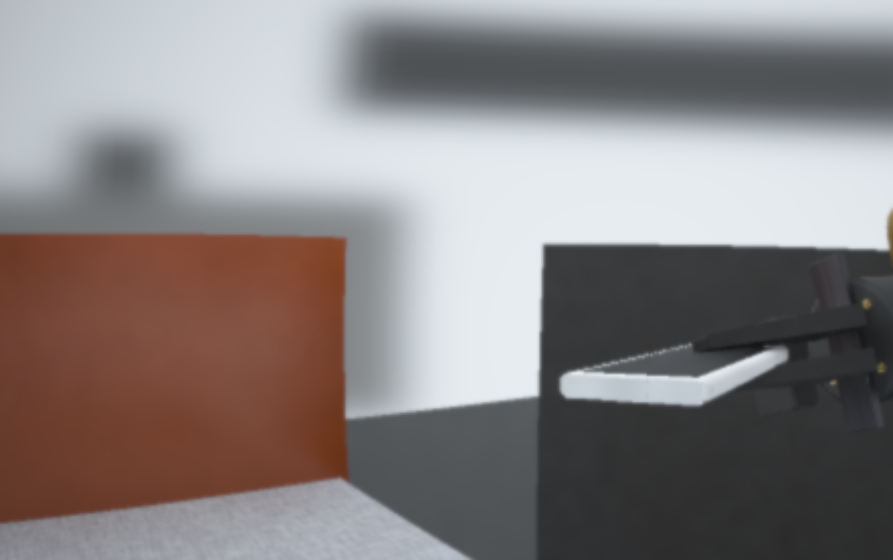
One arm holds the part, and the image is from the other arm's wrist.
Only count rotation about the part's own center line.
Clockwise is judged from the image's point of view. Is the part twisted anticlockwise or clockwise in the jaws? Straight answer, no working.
Clockwise
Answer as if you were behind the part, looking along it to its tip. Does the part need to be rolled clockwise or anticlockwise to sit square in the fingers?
Clockwise
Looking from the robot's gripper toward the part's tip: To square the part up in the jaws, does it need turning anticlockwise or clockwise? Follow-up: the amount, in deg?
Clockwise, 15.0°
